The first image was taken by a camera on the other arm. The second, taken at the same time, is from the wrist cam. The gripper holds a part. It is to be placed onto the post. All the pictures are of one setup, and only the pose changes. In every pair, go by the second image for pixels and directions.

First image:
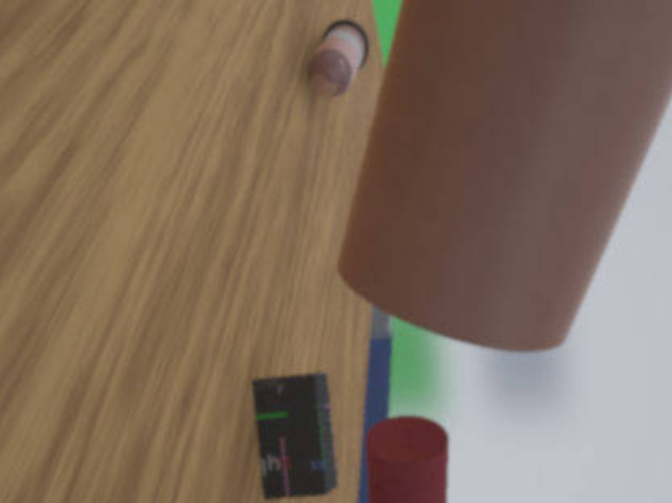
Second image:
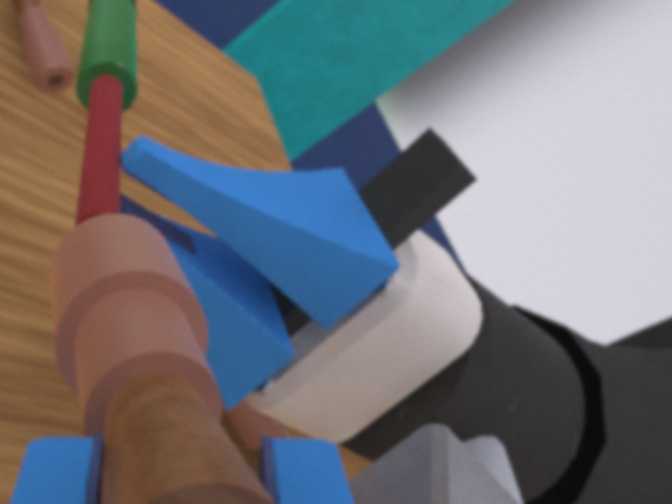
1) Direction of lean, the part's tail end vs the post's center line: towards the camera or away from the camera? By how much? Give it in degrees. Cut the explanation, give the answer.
Towards, 16°

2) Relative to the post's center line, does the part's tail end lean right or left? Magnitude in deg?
Right, 6°

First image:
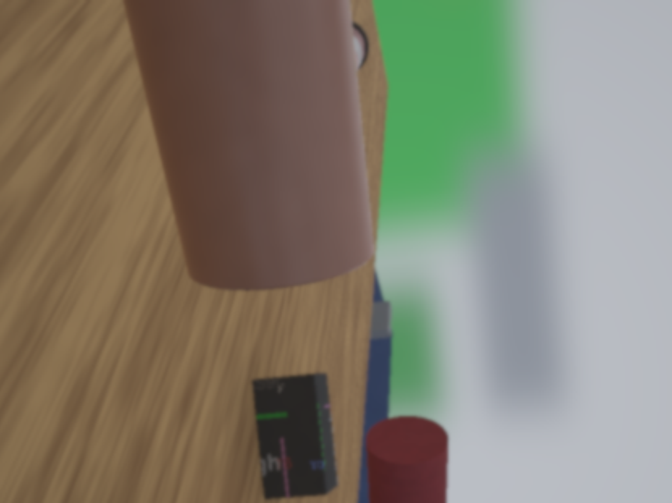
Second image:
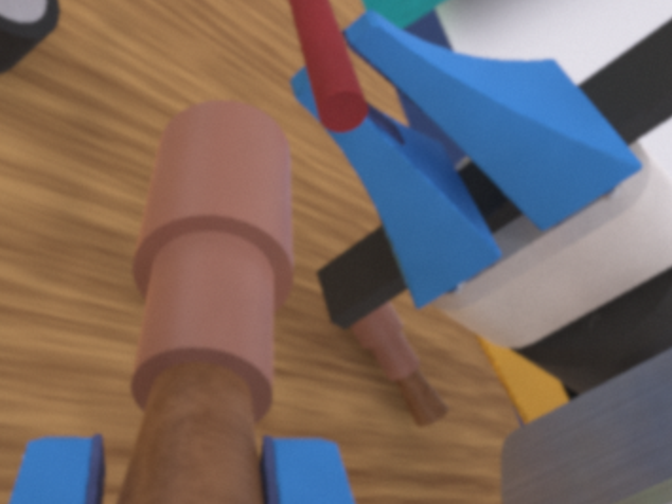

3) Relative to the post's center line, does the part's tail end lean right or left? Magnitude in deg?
Left, 5°

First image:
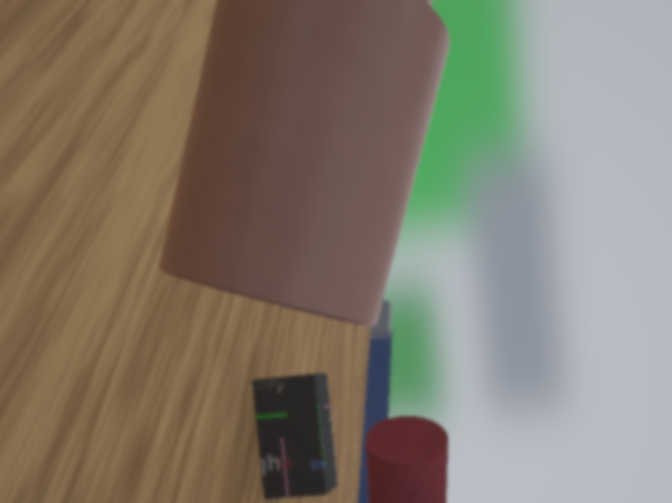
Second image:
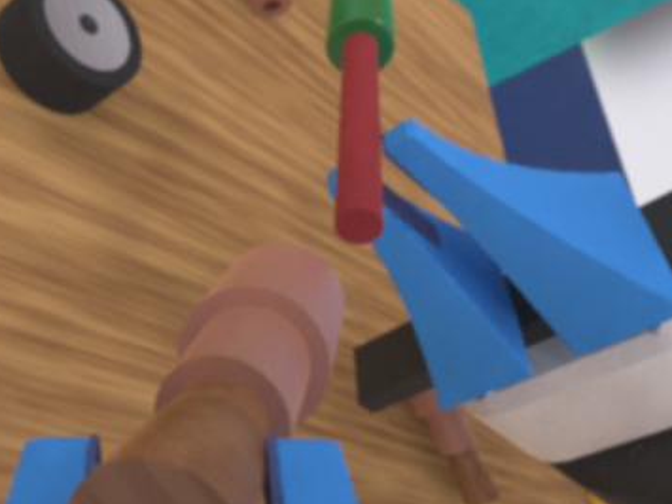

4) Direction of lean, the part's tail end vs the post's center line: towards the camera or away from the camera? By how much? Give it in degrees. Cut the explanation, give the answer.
Towards, 28°

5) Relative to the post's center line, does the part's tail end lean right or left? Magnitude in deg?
Left, 5°

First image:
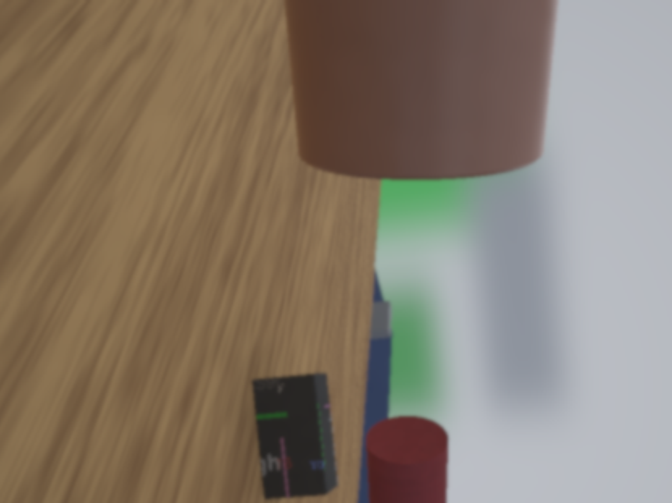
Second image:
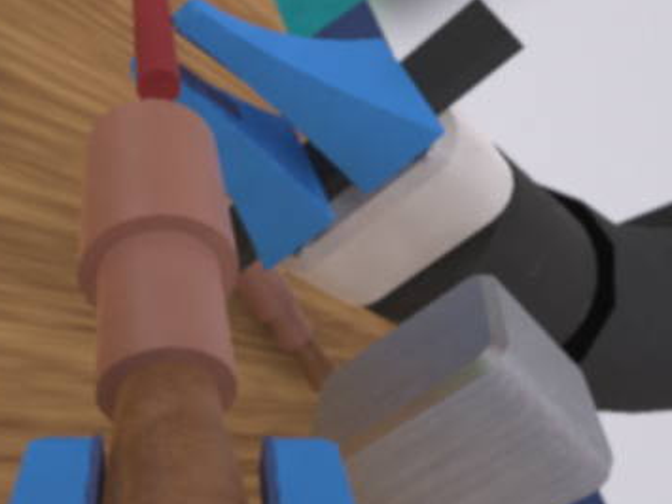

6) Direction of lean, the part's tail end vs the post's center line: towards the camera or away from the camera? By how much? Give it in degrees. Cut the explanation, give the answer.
0°

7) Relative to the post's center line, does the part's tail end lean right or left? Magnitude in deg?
0°
